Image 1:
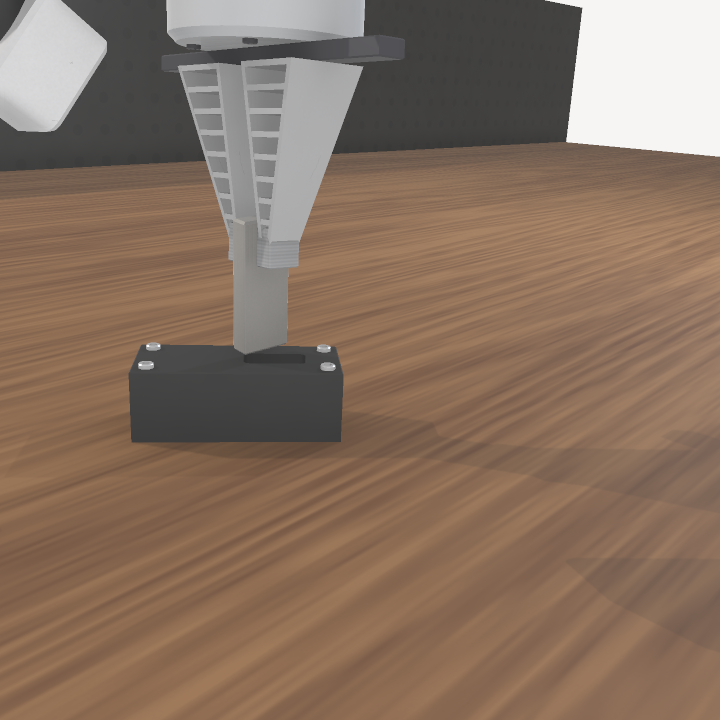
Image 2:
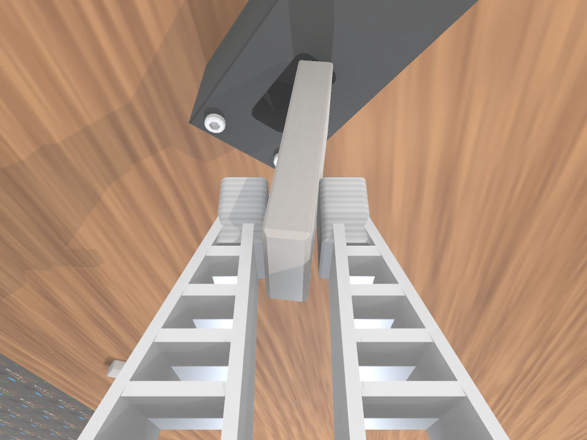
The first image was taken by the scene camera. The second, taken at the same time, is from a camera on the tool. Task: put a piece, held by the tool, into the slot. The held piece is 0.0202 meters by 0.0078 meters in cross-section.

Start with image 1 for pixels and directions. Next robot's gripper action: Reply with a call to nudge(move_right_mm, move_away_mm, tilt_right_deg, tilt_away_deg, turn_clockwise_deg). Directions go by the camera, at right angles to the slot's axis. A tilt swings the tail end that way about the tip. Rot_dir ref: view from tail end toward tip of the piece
nudge(5.5, -3.0, 0, 5, 36)
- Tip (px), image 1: (260, 347)
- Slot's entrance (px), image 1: (274, 358)
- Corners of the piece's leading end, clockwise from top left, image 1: (235, 349), (275, 339), (284, 344), (245, 355)
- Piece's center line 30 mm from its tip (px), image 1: (261, 272)
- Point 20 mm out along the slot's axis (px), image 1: (275, 308)
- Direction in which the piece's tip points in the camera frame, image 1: [-0.05, 0.92, 0.39]
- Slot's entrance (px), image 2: (291, 96)
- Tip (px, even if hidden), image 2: (314, 97)
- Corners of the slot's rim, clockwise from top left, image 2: (301, 48), (340, 76), (283, 135), (247, 114)
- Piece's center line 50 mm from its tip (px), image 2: (286, 267)
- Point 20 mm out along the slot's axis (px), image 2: (286, 151)
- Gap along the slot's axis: 0.0036 m
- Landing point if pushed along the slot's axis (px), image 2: (314, 88)
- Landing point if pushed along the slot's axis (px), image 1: (260, 355)
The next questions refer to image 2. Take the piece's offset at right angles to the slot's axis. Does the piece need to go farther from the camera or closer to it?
Farther from the camera, by 2.9 mm.
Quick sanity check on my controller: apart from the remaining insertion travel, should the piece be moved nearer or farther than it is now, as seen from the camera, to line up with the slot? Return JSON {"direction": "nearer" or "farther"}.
{"direction": "farther"}
